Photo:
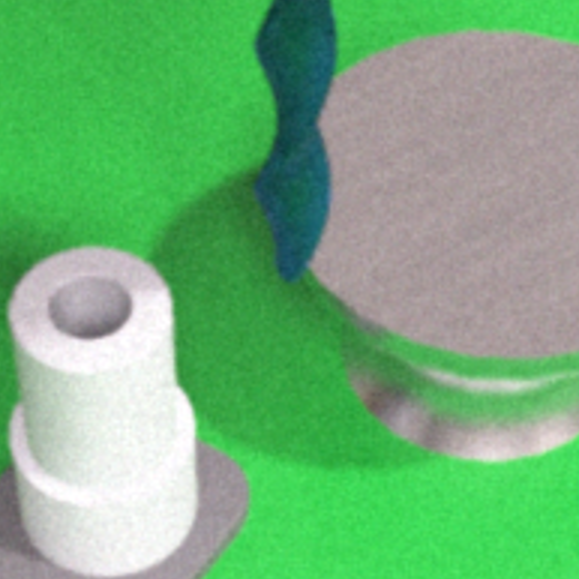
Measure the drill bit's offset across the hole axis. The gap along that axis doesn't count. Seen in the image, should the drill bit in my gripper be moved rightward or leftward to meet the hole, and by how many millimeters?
Leftward, 23.0 mm
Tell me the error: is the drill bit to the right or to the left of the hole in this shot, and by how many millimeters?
To the right, 23.0 millimeters
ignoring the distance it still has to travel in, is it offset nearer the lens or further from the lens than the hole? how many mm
nearer the lens, 2.6 mm
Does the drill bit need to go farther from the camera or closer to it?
Farther from the camera, by 2.6 mm.
